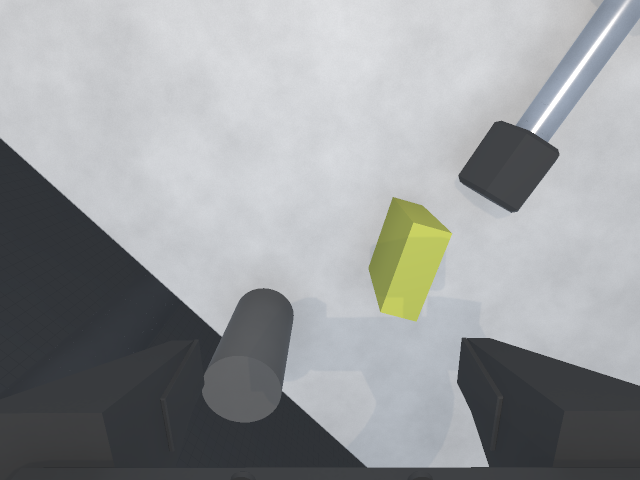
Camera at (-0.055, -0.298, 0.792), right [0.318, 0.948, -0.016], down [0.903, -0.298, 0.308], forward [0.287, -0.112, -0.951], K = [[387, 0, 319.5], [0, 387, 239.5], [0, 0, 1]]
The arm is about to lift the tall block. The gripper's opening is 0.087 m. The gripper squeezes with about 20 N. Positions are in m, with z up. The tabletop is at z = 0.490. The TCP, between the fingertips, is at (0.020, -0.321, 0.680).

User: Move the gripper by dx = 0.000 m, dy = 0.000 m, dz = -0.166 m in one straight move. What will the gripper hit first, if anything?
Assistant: The tall block
